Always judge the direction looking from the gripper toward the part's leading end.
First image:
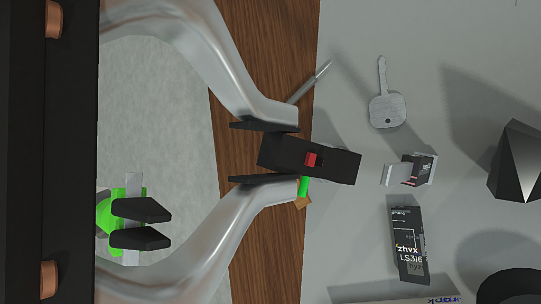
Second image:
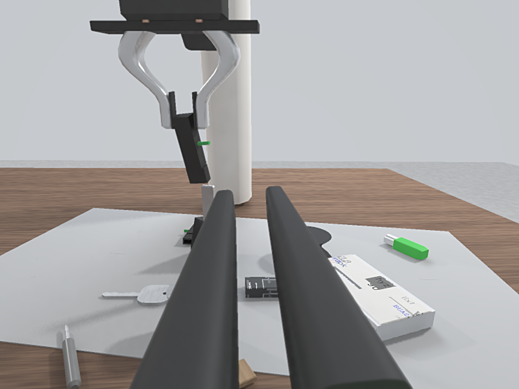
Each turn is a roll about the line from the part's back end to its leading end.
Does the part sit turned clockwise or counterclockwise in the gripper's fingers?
clockwise
